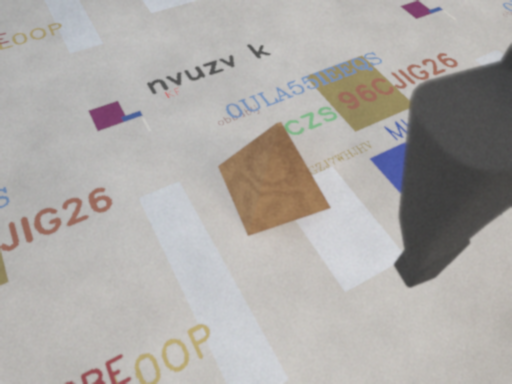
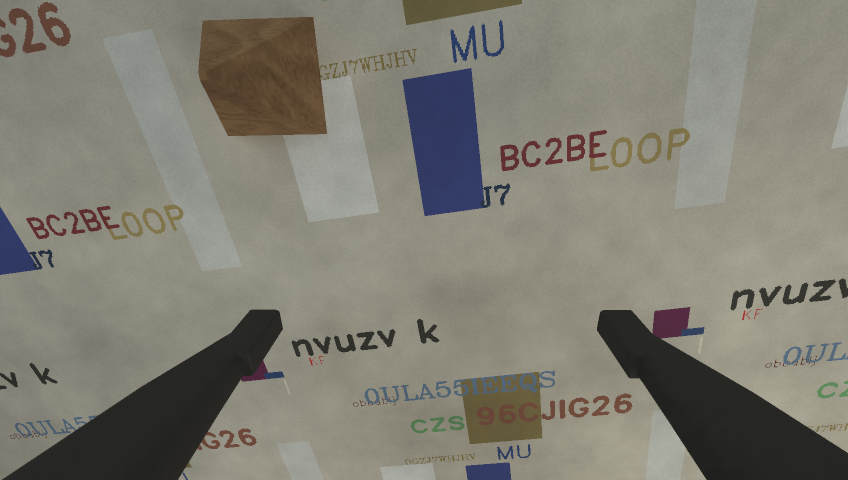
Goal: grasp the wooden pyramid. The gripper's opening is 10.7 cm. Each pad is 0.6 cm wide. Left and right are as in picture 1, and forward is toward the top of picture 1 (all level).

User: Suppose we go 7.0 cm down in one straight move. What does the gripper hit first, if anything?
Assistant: The table
